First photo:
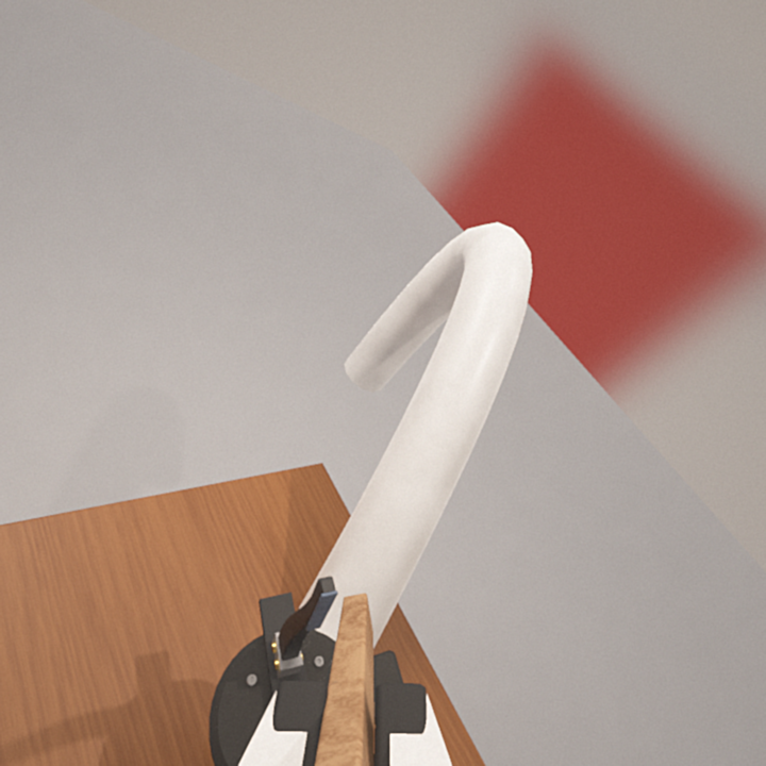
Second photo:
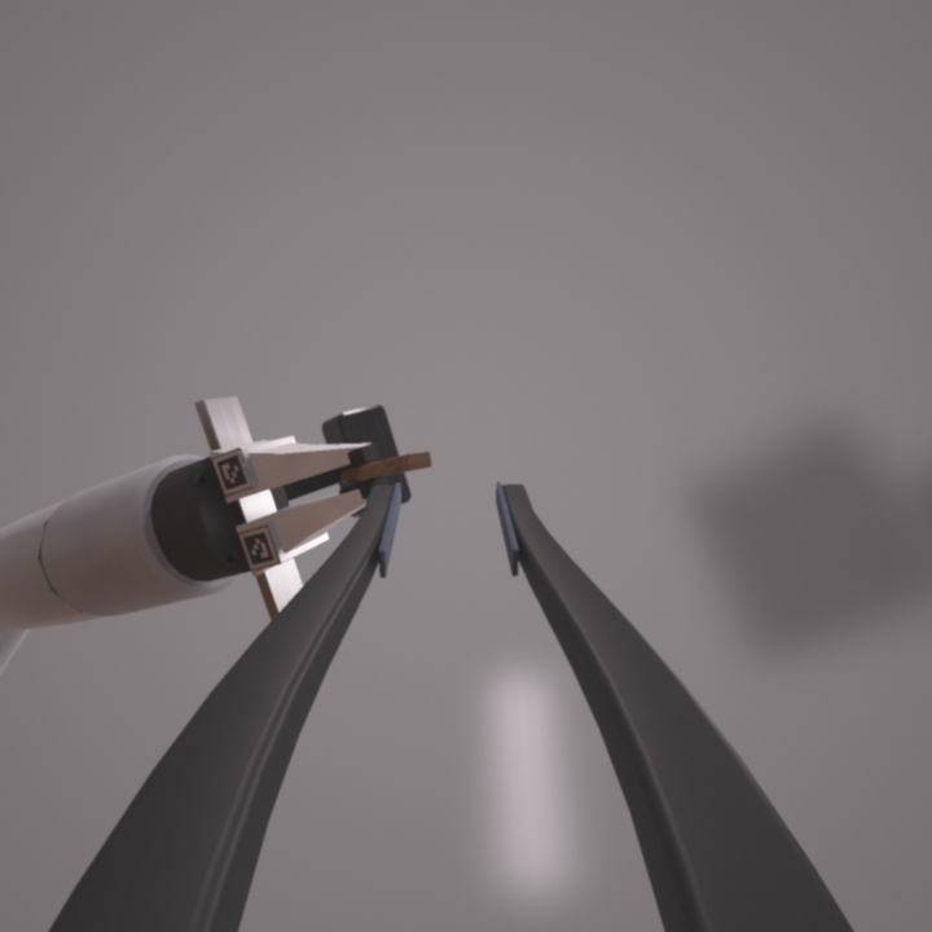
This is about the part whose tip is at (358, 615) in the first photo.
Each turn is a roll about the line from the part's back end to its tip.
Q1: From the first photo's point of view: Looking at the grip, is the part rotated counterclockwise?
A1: yes
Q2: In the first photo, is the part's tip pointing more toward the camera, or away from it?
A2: away
